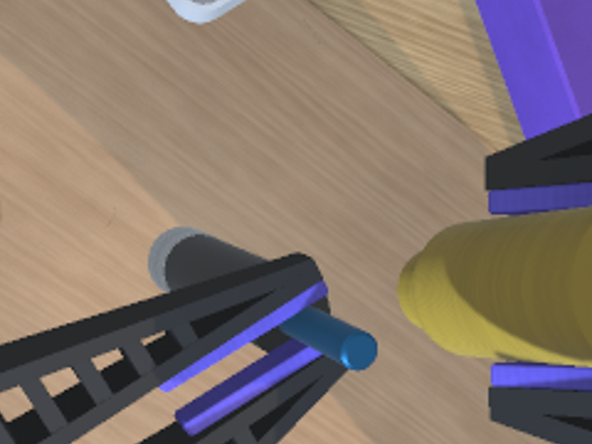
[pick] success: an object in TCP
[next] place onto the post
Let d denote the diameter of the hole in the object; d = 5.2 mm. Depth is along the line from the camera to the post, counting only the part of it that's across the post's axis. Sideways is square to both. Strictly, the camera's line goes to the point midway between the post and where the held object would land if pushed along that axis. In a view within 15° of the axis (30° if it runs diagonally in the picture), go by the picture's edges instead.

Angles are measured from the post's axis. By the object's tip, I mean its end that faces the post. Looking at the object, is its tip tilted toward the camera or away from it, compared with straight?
away
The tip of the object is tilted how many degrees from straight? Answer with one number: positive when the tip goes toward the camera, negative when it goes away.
-5°
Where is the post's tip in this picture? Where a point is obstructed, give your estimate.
[361, 351]
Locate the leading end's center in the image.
[433, 289]
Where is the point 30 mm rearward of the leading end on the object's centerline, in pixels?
[584, 287]
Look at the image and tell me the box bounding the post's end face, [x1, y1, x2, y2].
[346, 335, 376, 368]
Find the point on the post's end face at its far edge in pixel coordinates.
[374, 357]
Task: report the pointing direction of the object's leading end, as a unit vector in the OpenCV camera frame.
[-0.46, -0.01, 0.89]
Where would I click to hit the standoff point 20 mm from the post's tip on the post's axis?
[440, 391]
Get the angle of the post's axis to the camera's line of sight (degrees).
28°
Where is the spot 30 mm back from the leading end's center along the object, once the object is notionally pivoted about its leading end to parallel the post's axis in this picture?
[589, 345]
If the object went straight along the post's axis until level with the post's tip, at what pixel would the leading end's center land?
[390, 274]
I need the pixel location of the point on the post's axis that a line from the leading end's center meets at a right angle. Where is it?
[401, 372]
